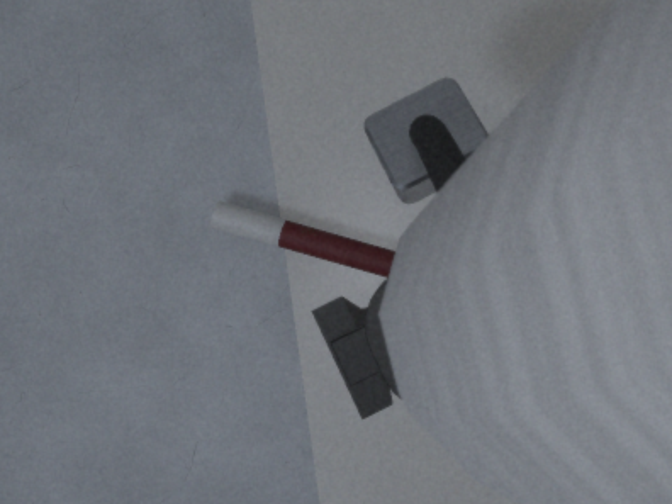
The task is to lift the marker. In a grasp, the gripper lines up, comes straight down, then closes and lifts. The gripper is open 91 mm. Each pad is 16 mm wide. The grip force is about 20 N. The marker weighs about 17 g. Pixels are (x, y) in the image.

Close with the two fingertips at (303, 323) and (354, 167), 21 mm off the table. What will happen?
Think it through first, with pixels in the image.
Way in: clear.
Between the pads: nothing. They close 5 mm short of it.
Answer: The fingers miss it, and close on air.
